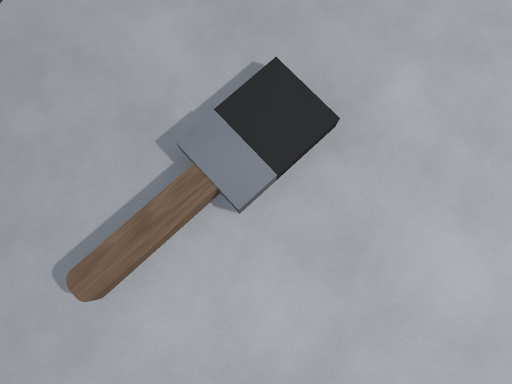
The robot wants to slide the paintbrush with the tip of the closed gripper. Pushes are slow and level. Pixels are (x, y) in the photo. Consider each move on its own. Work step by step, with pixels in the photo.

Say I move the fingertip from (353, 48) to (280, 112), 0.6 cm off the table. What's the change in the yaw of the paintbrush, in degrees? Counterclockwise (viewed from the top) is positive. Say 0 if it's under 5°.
Center of mass: (218, 168)
Looking along the push, its line passes 0.1 cm right of the center of mass.
That leaves almost no lever to turn it.
Answer: 0

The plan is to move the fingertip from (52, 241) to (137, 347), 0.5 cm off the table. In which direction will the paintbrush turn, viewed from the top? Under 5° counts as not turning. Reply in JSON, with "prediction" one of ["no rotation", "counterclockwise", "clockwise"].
Center of mass: (218, 168)
Looking along the push, its line passes 8.6 cm right of the center of mass.
Pushing on the right turns it counterclockwise.
Answer: {"prediction": "counterclockwise"}

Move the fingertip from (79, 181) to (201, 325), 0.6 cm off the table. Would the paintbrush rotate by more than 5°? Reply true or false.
Center of mass: (218, 168)
Looking along the push, its line passes 5.7 cm right of the center of mass.
Pushing on the right turns it counterclockwise.
Answer: true

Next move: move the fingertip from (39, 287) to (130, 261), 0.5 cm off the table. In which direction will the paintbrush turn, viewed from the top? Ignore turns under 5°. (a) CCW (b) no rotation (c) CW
Center of mass: (218, 168)
Looking along the push, its line passes 3.4 cm right of the center of mass.
Pushing on the right turns it counterclockwise.
Answer: a

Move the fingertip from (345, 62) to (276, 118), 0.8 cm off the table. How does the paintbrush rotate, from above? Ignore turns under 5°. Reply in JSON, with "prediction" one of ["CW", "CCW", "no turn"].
Center of mass: (218, 168)
The line of the push goes through the center of mass.
That leaves almost no lever to turn it.
Answer: {"prediction": "no turn"}

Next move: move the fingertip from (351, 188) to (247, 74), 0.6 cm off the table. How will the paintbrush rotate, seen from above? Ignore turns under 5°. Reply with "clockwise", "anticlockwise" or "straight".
Center of mass: (218, 168)
Looking along the push, its line passes 4.6 cm right of the center of mass.
Pushing on the right turns it counterclockwise.
Answer: anticlockwise

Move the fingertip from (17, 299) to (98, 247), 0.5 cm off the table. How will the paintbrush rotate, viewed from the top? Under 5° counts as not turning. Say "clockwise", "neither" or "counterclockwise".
Center of mass: (218, 168)
Looking along the push, its line passes 0.1 cm right of the center of mass.
That leaves almost no lever to turn it.
Answer: neither

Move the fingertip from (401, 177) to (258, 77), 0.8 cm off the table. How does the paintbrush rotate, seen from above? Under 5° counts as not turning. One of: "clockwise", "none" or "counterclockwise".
Center of mass: (218, 168)
Looking along the push, its line passes 5.3 cm right of the center of mass.
Pushing on the right turns it counterclockwise.
Answer: counterclockwise
